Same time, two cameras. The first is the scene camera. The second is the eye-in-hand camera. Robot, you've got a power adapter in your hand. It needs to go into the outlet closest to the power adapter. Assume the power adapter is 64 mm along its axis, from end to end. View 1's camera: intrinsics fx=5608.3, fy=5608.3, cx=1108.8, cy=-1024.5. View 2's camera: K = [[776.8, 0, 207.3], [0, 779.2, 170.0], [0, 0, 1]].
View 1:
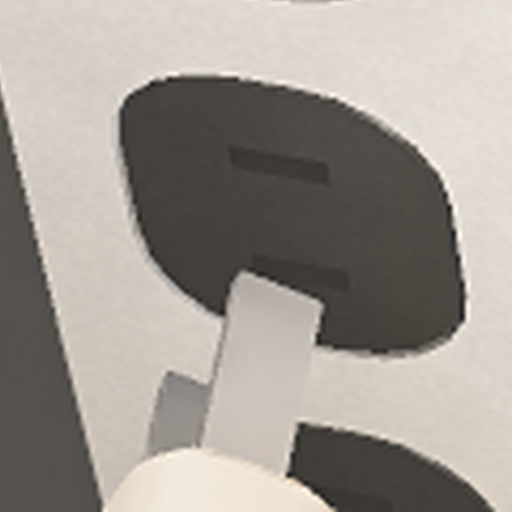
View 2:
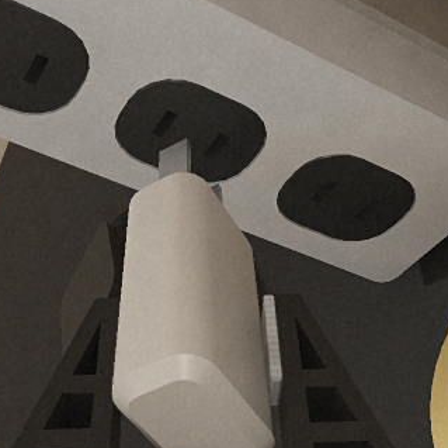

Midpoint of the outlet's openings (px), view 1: (290, 220)
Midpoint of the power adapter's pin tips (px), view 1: (242, 338)
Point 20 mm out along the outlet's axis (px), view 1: (194, 452)
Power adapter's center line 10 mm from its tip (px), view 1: (216, 452)
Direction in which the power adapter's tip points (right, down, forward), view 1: [0.06, -0.59, 0.80]
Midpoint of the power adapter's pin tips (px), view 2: (191, 169)
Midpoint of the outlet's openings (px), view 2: (191, 135)
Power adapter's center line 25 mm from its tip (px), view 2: (192, 248)
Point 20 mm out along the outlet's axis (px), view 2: (190, 204)
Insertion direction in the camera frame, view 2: [-0.01, -0.70, 0.71]
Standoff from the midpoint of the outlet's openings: 10 mm
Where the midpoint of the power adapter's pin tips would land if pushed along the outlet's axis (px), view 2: (191, 135)
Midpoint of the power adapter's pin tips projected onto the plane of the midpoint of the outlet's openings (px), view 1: (290, 220)

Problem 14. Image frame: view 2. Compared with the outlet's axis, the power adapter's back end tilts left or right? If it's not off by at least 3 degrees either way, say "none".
none

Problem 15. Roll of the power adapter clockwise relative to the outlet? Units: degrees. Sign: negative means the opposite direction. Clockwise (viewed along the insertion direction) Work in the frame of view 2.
30

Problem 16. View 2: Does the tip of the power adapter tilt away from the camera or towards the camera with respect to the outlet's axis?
Away

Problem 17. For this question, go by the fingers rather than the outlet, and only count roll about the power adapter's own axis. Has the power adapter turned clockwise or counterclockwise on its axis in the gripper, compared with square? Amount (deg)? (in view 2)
29 degrees counterclockwise

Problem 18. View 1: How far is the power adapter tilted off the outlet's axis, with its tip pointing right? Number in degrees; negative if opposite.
-8
